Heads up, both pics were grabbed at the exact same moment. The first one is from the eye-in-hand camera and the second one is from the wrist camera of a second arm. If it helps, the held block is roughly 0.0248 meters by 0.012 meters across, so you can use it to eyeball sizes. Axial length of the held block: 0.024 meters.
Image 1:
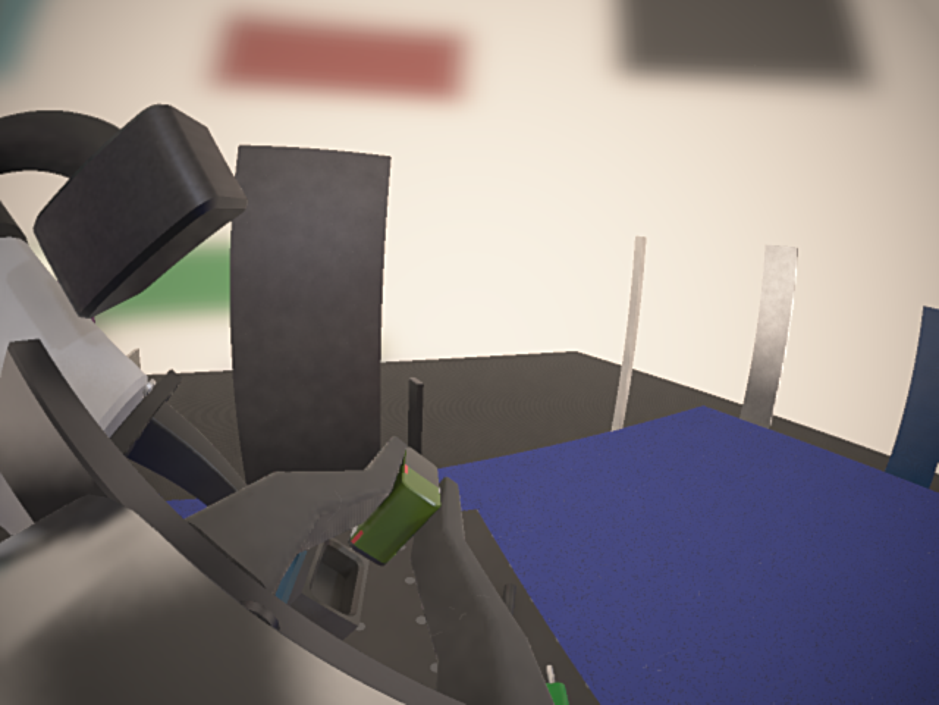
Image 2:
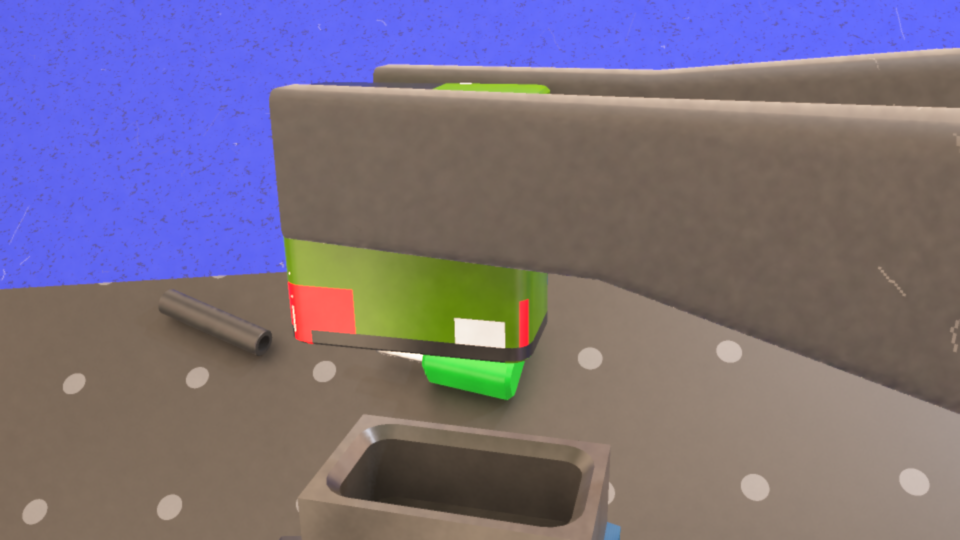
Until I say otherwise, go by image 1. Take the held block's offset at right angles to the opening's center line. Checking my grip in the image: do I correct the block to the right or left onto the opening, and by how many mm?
Right, 2.0 mm
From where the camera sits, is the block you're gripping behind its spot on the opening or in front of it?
Behind
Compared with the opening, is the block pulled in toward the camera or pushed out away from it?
Pushed out
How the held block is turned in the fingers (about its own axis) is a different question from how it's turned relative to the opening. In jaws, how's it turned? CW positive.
-5°
